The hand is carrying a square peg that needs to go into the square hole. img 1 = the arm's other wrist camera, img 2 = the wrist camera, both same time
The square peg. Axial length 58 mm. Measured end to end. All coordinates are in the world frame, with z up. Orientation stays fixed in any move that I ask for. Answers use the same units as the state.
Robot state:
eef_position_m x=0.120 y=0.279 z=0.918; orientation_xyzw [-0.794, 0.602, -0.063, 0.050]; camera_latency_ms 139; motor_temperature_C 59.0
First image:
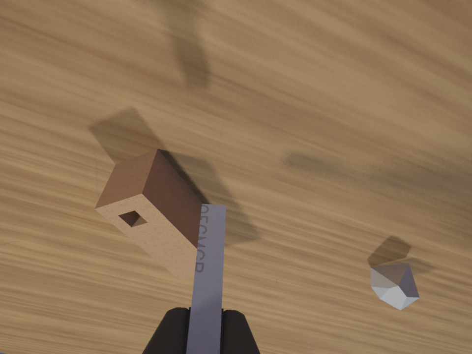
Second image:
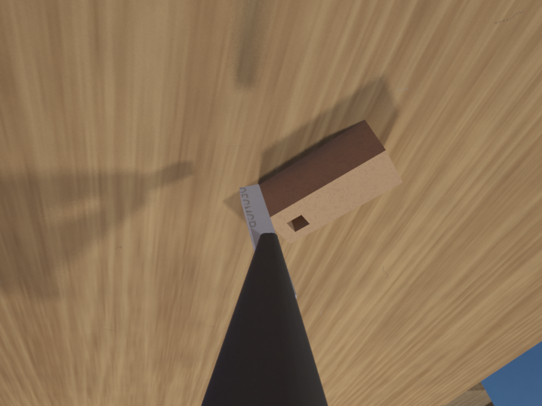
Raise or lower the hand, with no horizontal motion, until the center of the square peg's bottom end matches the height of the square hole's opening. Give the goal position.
x=0.120 y=0.279 z=0.908

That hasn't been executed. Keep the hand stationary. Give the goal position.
x=0.120 y=0.279 z=0.918
